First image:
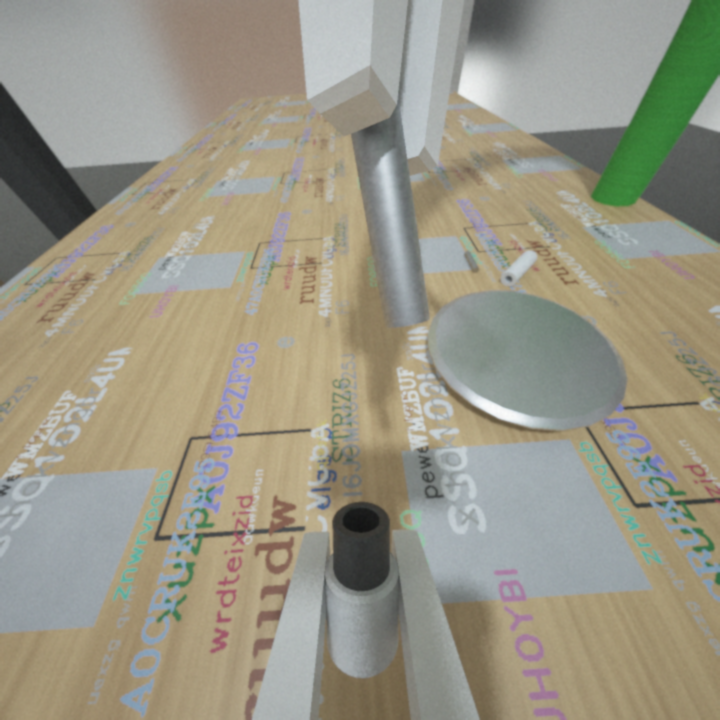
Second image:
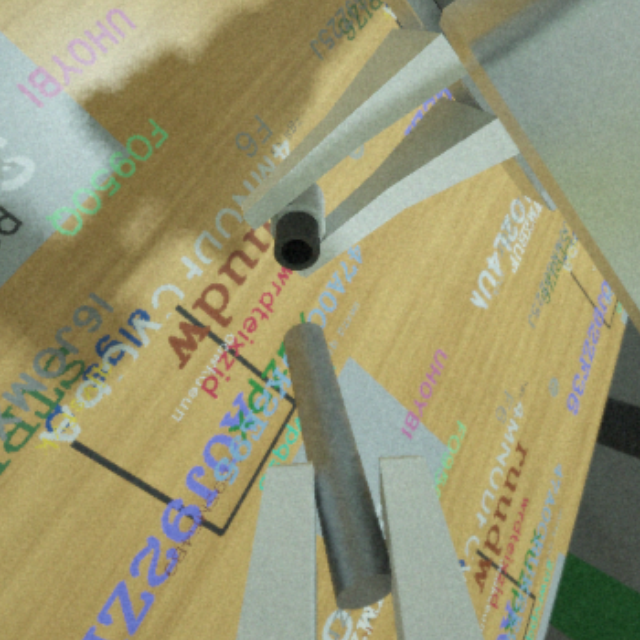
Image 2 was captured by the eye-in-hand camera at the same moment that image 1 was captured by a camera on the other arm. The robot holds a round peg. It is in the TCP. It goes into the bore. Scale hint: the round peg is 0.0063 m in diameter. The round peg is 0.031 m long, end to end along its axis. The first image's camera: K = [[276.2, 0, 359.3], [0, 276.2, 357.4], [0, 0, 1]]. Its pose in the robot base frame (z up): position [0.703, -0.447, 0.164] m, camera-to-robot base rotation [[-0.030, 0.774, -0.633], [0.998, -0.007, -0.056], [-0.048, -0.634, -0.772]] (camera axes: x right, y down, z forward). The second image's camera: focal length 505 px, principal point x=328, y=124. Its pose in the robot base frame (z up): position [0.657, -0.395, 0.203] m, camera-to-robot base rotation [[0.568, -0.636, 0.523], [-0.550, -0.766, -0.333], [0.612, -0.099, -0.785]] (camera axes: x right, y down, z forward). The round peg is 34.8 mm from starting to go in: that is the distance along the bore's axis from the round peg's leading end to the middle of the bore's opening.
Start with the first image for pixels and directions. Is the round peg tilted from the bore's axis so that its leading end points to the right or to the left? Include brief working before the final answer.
Leading end at x=407, y=322
20 mm back along its center line: x=381, y=163
If it were straight, that would be at x=407, y=170
The difference has a component of 27.2 px to the left
At about 7.86 px/mm, that's 27.2 / 7.86 = 3.5 mm
Its back end leans asin(3.5 / 20) = 10° that way, so its leading end points to the right
Final answer: right

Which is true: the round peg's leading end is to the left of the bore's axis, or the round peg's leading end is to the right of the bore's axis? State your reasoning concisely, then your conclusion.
Leading end at x=407, y=322, bore at x=361, y=518
Gap along the axis ≈ 34.8 mm
Pushed straight in, it lands at x=406, y=552
Its miss has a component of 44.7 px to the right
Scale that way ≈ 6.02 px/mm
Offset = 44.7 / 6.02 = 7.4 mm
Final answer: right

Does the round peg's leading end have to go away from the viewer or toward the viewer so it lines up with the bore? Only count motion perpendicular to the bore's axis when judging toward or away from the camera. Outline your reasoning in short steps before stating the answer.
The first image: leading end at x=407, y=322, bore at x=361, y=518
The second image: leading end at x=303, y=337, bore at x=296, y=253
Let g be the gap along the axis, d the offset away from the first image's camera, and s the offset to the right in the first image
s ≈ 7.4 mm
In the first image it looks 23.6 mm out along the axis: 0.81 g + 0.58 d - 0.05 s = 23.6
In the second image it looks 1.6 mm across the axis (right is positive): -0.81 d - 0.58 s = 1.6
Solving: g = 34.8 mm, d = -7.3 mm
Final answer: away

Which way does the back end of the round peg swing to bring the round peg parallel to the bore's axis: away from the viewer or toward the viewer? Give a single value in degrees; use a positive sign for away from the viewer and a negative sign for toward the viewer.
8
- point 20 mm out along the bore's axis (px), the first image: x=359, y=410
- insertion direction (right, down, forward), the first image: [0.01, 0.99, 0.10]
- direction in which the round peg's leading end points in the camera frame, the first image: [0.20, 0.96, 0.22]
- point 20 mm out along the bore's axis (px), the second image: x=293, y=318
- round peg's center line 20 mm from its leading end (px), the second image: x=336, y=472
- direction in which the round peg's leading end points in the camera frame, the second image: [-0.24, -0.43, 0.87]
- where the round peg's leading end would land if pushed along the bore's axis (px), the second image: x=305, y=213
